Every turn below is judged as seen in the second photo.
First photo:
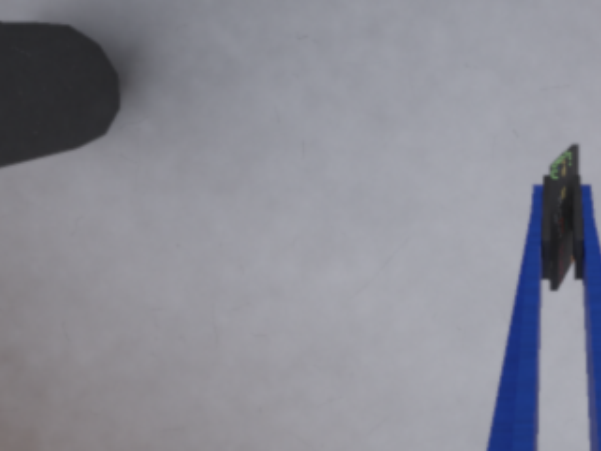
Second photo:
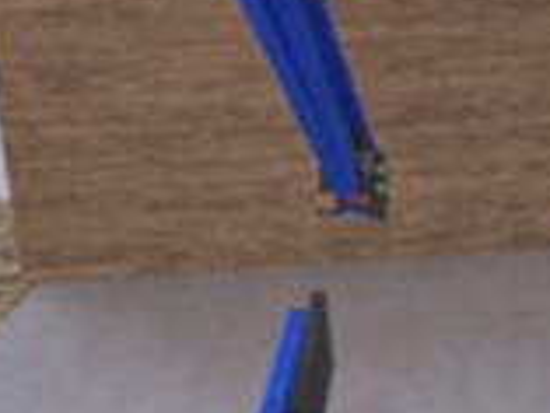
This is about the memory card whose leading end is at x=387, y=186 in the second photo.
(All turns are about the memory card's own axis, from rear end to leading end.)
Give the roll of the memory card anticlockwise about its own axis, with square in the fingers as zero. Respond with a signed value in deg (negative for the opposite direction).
-14
